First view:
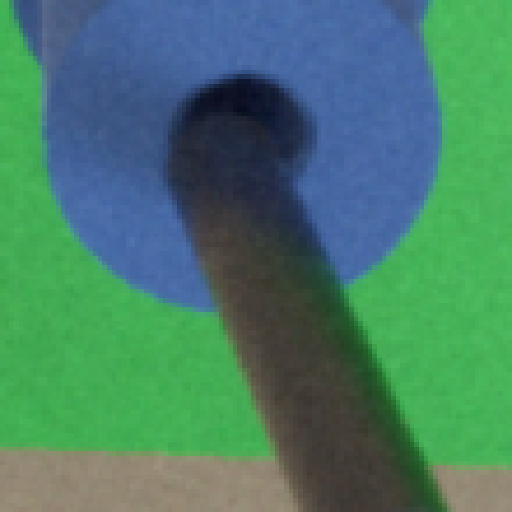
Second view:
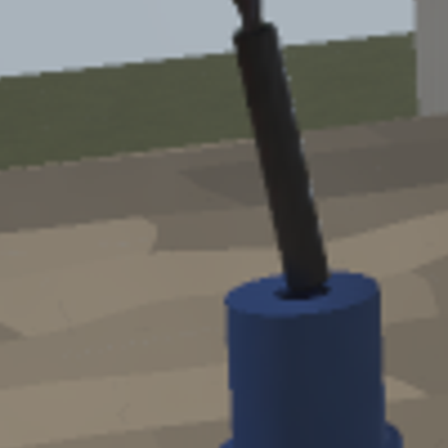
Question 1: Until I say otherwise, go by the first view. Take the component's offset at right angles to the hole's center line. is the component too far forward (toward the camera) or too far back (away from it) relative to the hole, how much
too far back, 0.9 mm
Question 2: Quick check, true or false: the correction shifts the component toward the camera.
True
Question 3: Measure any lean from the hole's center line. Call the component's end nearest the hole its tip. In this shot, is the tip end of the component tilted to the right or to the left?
It's tilted to the left.
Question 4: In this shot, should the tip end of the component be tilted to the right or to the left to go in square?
It should be tilted to the right.
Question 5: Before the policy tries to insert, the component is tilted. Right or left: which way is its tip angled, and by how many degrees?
Left, 9 degrees
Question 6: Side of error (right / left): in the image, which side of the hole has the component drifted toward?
Left
